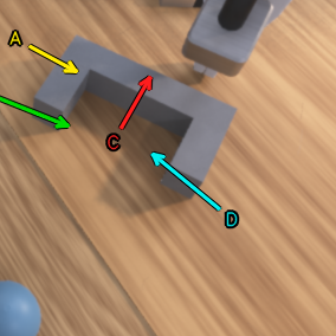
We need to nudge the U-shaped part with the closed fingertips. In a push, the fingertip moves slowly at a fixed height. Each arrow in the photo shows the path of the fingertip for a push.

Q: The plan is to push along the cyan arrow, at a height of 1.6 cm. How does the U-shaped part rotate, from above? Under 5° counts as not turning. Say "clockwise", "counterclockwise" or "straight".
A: clockwise
